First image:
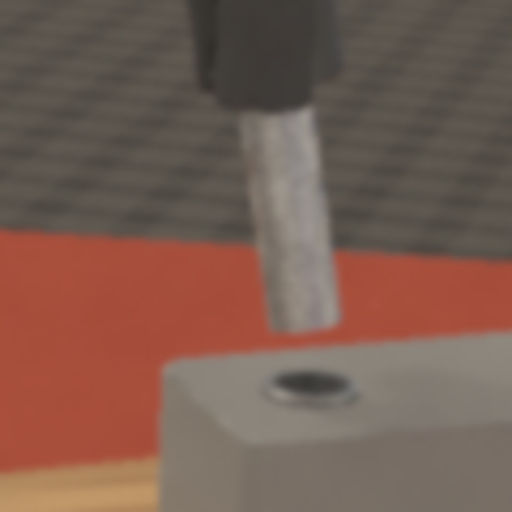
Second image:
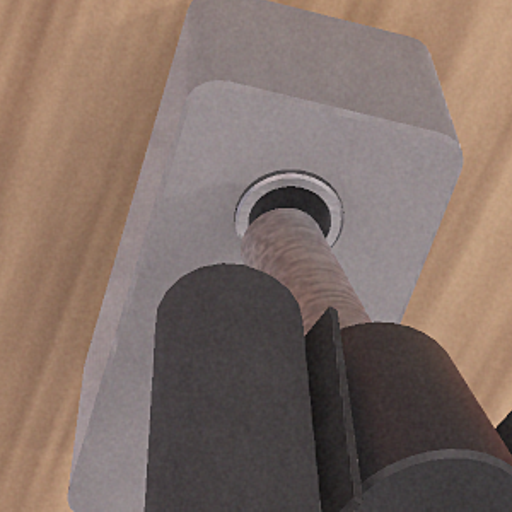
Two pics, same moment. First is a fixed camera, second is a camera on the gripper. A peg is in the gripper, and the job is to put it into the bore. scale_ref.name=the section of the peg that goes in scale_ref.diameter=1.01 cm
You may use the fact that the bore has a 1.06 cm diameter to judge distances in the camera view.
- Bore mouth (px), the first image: (311, 383)
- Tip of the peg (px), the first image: (305, 323)
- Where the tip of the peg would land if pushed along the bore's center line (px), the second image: (278, 203)
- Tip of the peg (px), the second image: (281, 245)
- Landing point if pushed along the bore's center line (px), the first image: (301, 389)
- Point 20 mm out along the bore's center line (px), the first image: (318, 247)
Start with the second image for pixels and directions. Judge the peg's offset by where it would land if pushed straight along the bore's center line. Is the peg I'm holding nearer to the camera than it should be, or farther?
It's nearer than it should be.
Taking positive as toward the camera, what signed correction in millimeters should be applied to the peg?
-3.0 mm
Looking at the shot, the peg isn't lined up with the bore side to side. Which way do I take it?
Right
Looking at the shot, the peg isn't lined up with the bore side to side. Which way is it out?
Left
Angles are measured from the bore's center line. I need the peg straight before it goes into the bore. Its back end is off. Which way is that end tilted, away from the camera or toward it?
Toward the camera.
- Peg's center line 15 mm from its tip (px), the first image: (290, 218)
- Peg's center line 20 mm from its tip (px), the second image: (324, 333)
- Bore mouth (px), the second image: (289, 222)
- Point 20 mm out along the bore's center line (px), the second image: (298, 317)
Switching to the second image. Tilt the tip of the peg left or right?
Right
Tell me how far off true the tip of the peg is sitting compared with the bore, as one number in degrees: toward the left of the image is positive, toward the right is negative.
11.0°
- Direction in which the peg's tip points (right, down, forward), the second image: [-0.22, -0.34, 0.91]
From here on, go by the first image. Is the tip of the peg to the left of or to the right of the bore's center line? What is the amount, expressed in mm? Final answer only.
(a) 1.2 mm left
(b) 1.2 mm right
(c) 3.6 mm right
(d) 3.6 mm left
a
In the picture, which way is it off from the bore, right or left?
left
